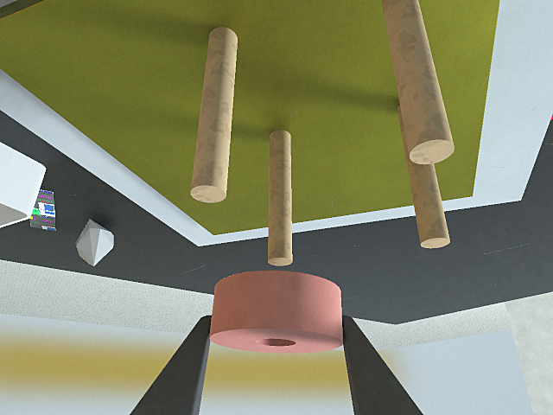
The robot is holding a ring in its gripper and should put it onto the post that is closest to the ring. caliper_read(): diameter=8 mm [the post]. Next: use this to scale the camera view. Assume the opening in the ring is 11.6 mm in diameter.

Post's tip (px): [280, 261]
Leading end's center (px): [277, 291]
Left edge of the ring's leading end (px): [215, 289]
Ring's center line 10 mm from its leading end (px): [276, 324]
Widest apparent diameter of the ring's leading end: 125 px
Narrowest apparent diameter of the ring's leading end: 37 px
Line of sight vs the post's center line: 70 deg
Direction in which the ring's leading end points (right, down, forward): [0.03, -0.88, 0.48]
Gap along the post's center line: 10.7 mm
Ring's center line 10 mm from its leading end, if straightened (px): [277, 324]
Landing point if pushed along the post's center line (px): [277, 258]
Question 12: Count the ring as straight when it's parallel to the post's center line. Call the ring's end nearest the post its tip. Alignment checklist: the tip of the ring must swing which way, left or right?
left
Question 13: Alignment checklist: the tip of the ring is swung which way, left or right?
right
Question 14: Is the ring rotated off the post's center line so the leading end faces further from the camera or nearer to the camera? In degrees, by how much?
Further, 1 deg
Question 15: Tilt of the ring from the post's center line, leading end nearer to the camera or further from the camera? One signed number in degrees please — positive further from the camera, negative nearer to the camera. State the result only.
1
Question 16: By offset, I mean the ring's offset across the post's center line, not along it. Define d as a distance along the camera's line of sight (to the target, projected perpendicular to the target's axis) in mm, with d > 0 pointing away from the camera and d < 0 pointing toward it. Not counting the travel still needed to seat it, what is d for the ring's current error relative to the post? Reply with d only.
-3.6
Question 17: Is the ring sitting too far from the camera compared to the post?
No
